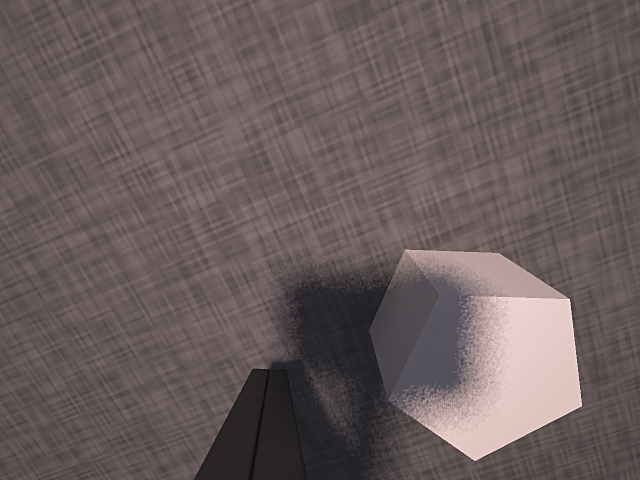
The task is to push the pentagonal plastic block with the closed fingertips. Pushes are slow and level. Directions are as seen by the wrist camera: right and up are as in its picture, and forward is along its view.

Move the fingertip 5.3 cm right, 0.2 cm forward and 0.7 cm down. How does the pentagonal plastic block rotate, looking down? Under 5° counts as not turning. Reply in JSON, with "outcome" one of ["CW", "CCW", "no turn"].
{"outcome": "CCW"}
